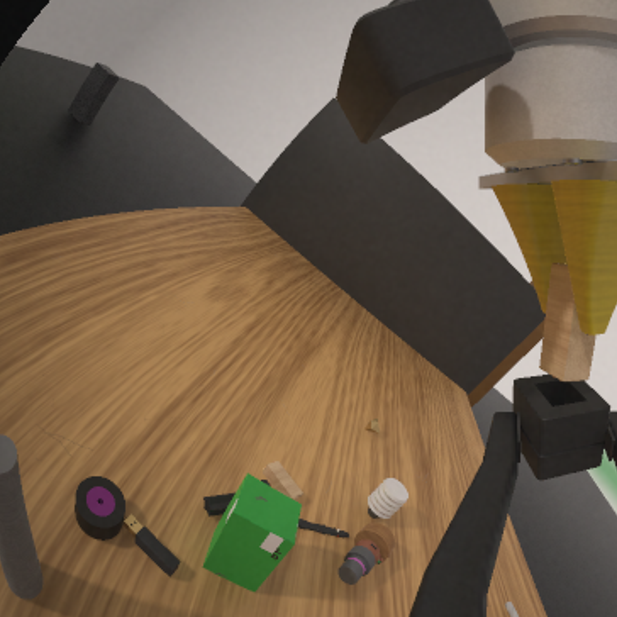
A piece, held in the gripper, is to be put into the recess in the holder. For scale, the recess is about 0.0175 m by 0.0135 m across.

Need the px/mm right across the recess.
2.8
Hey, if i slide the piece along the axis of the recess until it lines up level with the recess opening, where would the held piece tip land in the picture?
[562, 390]
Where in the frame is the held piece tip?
[563, 374]
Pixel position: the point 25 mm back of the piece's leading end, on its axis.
[573, 305]
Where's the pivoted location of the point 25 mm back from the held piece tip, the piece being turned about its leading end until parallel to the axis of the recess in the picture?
[567, 307]
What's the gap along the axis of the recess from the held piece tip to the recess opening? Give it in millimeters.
6 mm
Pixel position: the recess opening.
[559, 392]
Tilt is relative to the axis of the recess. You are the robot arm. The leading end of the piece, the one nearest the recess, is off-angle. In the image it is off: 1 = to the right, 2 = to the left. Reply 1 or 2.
2
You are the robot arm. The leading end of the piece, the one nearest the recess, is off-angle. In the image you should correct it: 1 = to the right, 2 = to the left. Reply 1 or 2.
1
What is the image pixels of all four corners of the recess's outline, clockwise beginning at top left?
[534, 383], [566, 379], [587, 400], [552, 406]
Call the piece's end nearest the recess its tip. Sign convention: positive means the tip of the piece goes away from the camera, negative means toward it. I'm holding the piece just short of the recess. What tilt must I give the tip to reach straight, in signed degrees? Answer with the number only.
8
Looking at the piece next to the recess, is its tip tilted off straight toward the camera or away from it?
Its tip is tilted off toward the camera.
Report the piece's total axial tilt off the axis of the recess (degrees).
9°
